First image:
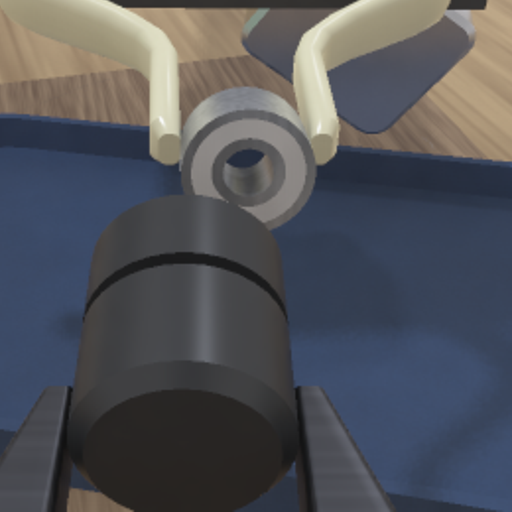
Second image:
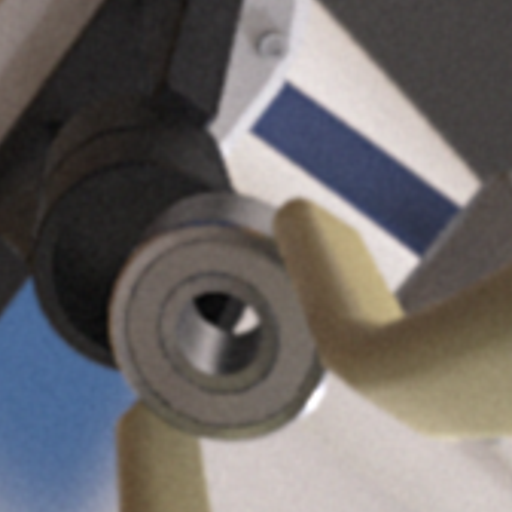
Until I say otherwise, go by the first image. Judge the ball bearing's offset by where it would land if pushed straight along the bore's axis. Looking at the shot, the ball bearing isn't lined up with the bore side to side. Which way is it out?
Right
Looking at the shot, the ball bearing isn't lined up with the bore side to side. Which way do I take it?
Left
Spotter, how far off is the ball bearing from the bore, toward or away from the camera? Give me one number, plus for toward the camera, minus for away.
+3 mm
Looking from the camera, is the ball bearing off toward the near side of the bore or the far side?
Near side
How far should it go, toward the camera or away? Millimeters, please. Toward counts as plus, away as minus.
-3 mm
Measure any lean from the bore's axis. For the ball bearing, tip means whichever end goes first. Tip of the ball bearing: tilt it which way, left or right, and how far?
3° to the left
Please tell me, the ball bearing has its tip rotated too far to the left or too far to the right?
Too far to the right.
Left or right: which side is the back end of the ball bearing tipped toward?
Left
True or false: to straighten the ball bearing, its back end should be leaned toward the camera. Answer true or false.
true
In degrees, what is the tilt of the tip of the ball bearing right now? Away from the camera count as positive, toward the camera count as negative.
-13°
